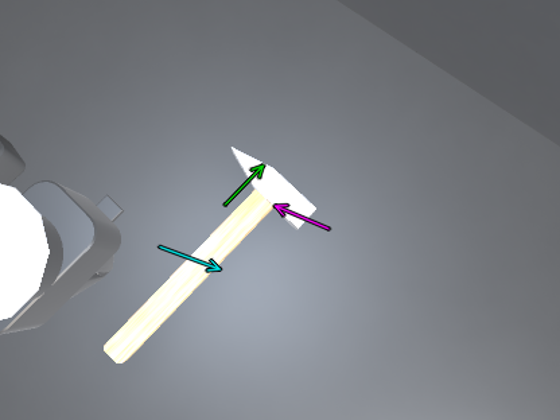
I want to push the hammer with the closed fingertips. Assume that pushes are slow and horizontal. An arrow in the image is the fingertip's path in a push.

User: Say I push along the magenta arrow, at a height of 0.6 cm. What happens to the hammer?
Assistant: It slides along with almost no turn.
